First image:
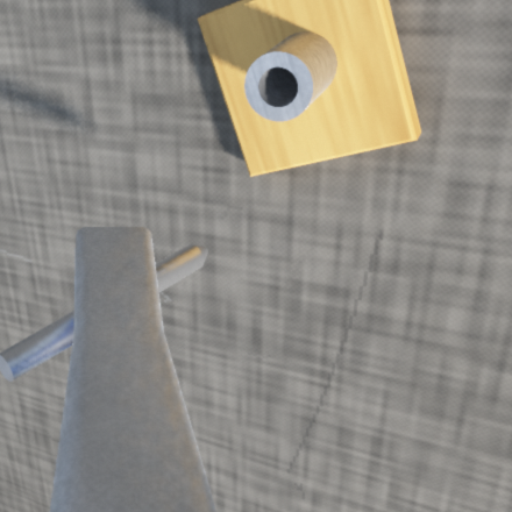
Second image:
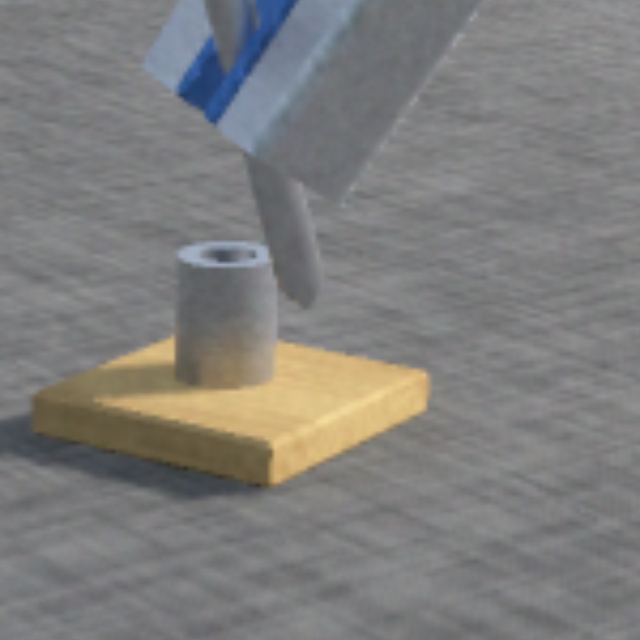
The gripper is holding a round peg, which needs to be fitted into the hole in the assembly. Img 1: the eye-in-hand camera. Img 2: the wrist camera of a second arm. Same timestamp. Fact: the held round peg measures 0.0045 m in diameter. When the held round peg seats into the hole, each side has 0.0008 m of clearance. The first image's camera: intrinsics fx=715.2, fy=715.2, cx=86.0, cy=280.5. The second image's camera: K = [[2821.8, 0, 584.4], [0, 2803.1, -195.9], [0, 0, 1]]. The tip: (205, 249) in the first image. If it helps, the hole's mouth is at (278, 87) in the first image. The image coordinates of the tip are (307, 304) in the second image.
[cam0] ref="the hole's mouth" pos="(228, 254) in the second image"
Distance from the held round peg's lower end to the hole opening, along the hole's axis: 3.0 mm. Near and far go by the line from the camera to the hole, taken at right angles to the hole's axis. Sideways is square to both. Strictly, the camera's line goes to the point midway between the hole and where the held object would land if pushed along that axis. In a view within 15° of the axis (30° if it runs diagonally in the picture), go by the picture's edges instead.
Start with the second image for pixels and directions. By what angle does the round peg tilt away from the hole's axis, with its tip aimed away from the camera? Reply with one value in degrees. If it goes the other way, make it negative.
14

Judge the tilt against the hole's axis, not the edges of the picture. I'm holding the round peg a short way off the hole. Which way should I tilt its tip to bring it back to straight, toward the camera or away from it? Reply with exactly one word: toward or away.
toward

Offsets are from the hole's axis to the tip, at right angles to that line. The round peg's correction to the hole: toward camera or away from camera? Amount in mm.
Away from camera, 29 mm.

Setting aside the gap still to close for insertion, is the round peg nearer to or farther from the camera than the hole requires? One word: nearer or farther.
nearer

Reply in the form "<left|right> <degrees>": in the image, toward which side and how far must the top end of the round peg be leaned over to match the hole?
right 14

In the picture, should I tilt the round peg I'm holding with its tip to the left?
Yes
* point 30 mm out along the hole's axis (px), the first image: (193, 159)
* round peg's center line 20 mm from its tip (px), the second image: (259, 117)
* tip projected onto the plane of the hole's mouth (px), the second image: (306, 336)
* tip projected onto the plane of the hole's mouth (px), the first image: (212, 242)
